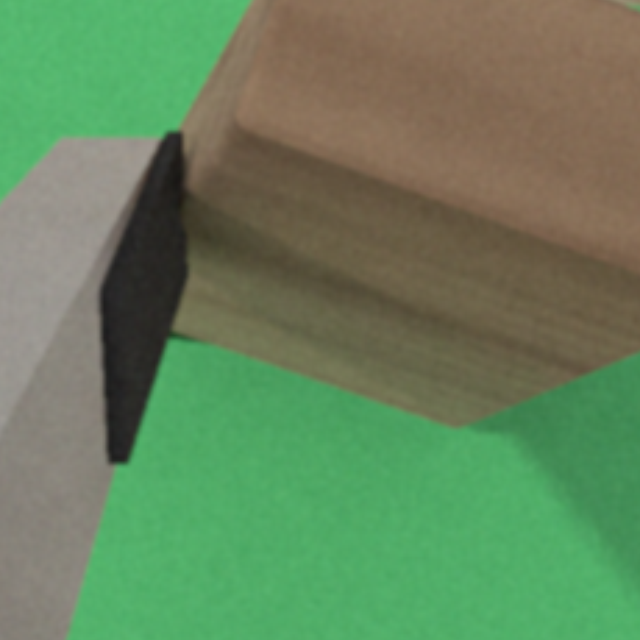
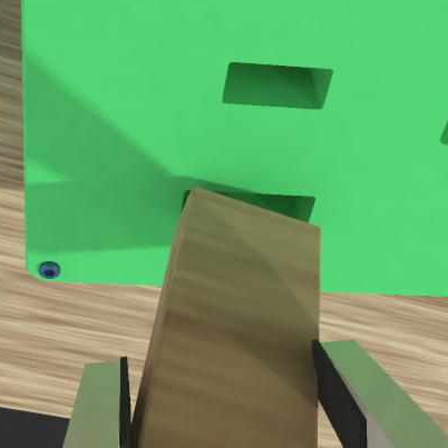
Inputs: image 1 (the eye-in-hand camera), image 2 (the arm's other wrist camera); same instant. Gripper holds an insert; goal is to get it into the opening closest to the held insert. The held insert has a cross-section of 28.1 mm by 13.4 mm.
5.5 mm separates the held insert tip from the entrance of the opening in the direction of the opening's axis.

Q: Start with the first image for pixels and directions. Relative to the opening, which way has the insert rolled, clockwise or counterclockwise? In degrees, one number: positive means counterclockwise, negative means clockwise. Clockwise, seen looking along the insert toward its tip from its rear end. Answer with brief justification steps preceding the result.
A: Across its tip, its midline runs from (145,228) to (480,347)
Matched to the opening, that would run from (137,257) to (486,318)
So it's rolled about 10° clockwise
Final answer: -10
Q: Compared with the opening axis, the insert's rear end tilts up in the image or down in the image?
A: Down
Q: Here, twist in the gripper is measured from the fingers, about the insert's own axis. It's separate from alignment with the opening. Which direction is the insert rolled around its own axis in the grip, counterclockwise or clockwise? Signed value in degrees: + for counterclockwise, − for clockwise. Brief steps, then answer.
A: Across its tip, its midline runs from (145,228) to (480,347)
Square in the fingers, that would run from (135,281) to (487,295)
So it's rolled about 17° clockwise
Final answer: -17
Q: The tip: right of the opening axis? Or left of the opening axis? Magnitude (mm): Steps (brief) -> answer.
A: Tip at (314,288), opening at (311,269)
Gap along the axis ≈ 5.5 mm
Pushed straight in, it lands at (315,302)
Its miss has a component of 4.9 px right
Scale that way ≈ 12.83 px/mm
Offset = 4.9 / 12.83 = 0.4 mm
Final answer: Right, 0.4 mm
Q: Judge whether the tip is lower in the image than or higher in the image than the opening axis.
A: Lower
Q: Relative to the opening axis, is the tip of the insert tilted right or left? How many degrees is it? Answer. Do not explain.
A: Left, 11 deg
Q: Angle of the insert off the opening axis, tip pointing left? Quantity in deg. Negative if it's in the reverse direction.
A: 11
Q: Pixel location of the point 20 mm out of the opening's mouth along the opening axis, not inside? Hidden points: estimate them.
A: (307,210)
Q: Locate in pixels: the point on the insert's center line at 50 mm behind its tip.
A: (485,141)
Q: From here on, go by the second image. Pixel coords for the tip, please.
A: (247,226)
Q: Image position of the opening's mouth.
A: (245,215)
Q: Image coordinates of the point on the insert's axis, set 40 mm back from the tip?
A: (227,391)
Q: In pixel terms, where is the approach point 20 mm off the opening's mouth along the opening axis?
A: (256,288)
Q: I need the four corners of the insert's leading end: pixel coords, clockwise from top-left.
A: (195,186), (318,226), (296,263), (178,225)
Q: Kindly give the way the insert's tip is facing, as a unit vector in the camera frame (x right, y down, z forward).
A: [0.15, -0.61, 0.78]
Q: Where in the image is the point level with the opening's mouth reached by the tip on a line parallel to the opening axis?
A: (244,207)
